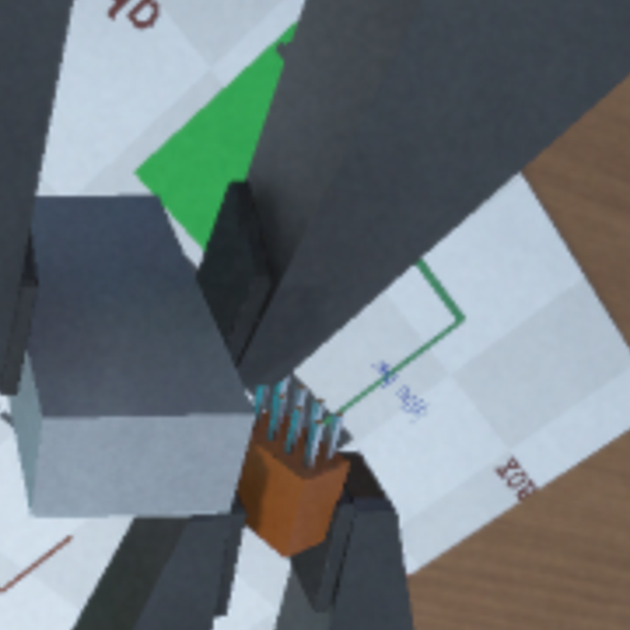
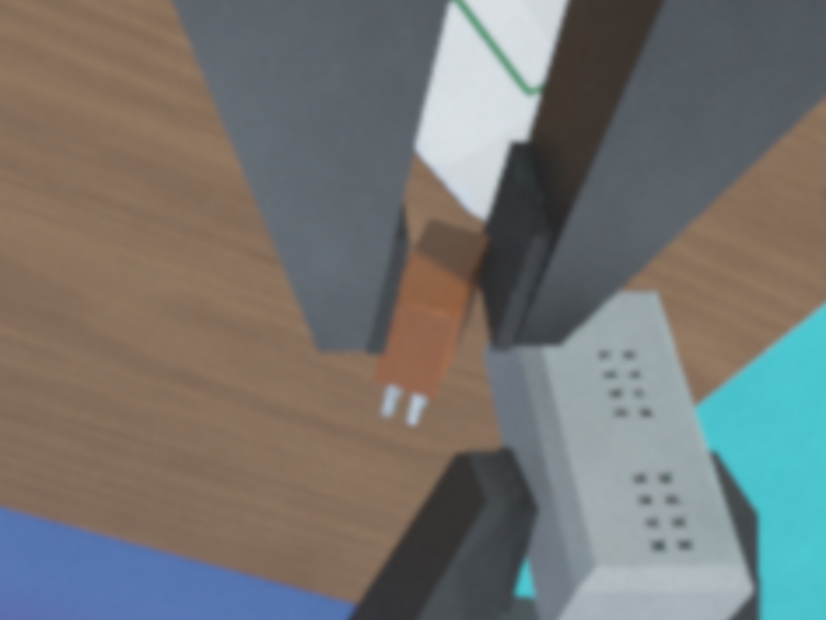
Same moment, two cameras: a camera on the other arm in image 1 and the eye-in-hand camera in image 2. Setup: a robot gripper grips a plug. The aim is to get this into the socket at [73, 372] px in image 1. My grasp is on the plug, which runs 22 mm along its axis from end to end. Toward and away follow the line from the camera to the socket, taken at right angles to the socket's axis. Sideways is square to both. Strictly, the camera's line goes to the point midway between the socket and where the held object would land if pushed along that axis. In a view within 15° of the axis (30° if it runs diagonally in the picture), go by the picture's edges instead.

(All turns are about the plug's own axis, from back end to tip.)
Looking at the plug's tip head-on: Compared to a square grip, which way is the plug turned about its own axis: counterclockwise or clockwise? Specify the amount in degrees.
counterclockwise, 26 degrees
